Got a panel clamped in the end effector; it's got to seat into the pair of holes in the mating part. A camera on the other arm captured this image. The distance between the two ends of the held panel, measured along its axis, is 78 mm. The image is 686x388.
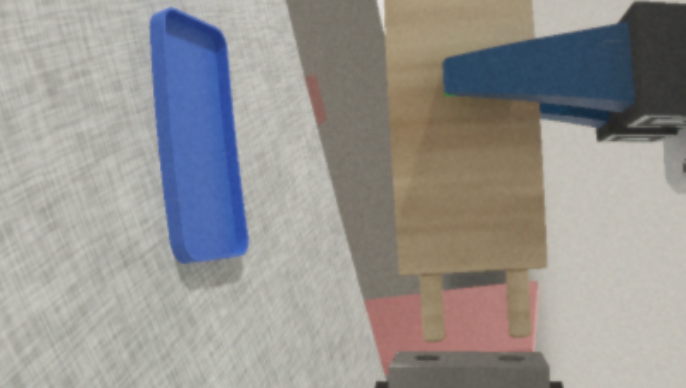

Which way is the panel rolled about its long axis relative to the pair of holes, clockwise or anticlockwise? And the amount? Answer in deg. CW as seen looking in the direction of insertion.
0.6° clockwise

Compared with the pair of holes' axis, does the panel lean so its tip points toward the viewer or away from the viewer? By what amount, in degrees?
0.1° away

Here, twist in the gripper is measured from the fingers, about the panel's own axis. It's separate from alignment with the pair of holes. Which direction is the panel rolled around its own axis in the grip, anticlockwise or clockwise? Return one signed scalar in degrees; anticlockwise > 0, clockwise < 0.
0.0

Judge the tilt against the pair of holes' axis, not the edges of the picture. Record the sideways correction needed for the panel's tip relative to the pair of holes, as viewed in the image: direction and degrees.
Left, 3.5°

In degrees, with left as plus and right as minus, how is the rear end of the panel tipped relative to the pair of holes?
+3.5°
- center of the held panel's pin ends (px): (477, 338)
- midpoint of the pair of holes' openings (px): (469, 357)
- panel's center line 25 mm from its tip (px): (471, 226)
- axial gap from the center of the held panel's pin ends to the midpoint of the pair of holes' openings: 5.0 mm
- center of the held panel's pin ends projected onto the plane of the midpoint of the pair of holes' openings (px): (477, 360)
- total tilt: 3.5°
